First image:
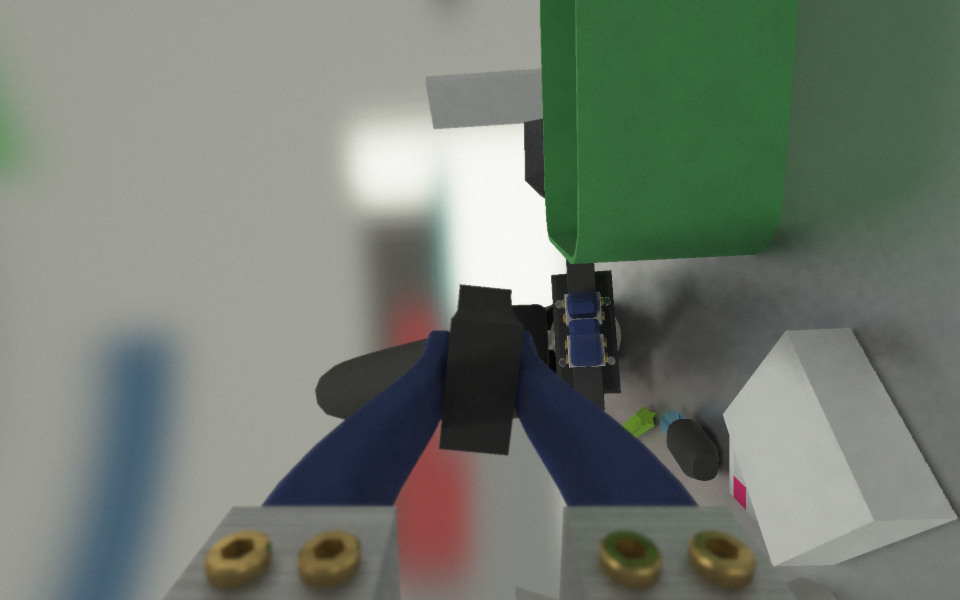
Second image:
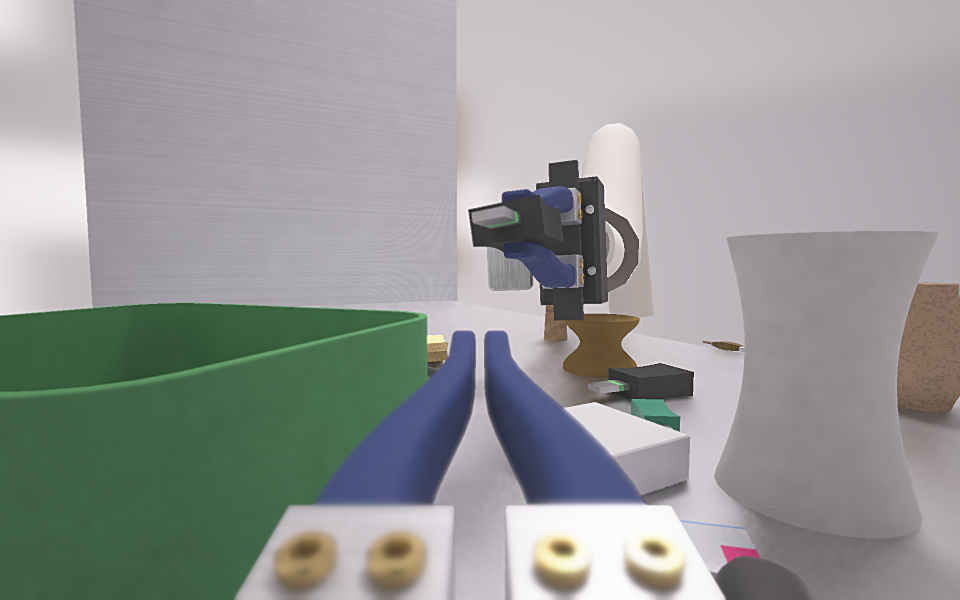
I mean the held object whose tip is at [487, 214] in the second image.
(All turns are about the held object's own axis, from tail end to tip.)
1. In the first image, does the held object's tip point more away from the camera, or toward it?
Away
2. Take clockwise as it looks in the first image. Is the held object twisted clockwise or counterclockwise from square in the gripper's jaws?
Clockwise
